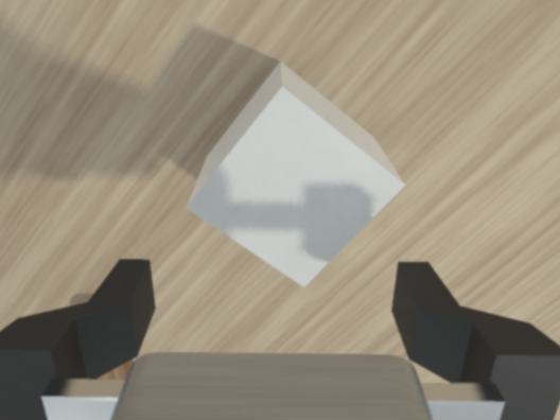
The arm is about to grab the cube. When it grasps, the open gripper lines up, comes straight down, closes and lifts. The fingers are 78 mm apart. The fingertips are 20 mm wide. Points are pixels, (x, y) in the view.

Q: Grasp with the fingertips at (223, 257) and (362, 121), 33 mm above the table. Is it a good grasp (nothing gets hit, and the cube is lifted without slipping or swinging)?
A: Yes
